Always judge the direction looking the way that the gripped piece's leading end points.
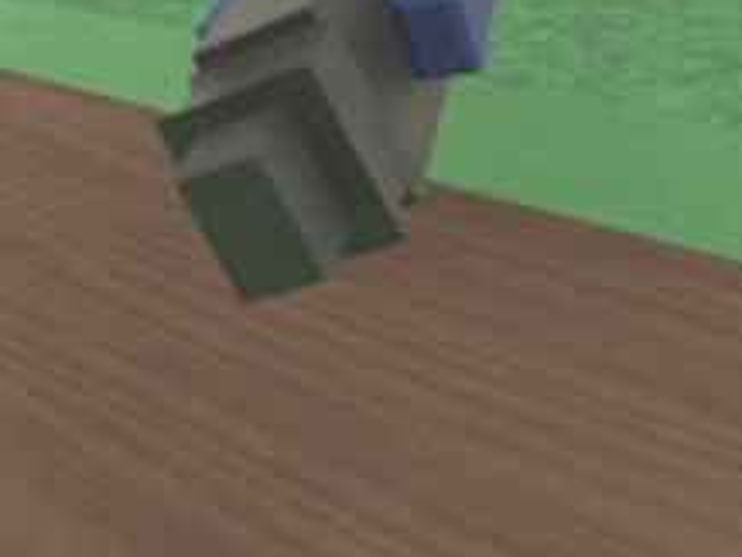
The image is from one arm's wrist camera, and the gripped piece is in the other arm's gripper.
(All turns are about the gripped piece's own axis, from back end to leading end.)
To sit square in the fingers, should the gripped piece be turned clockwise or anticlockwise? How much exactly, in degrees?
13° anticlockwise
